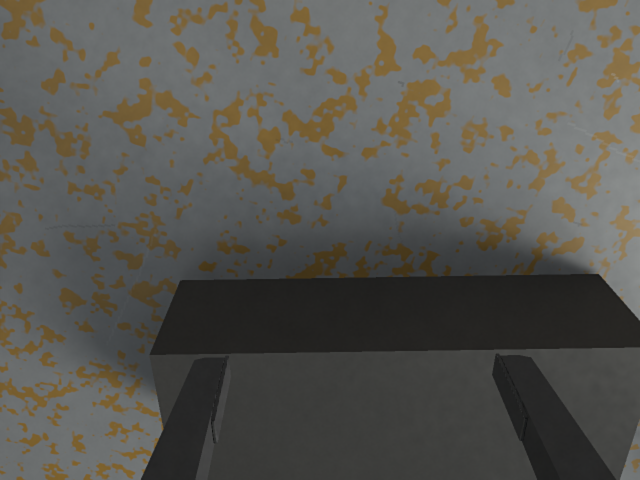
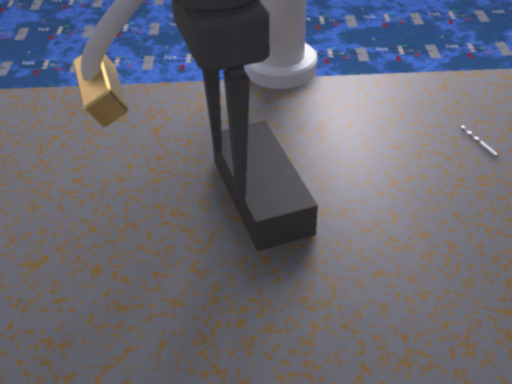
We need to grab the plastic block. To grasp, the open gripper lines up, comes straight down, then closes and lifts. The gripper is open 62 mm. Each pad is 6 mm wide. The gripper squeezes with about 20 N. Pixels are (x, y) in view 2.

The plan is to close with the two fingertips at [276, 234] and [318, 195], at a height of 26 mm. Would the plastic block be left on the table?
Yes.
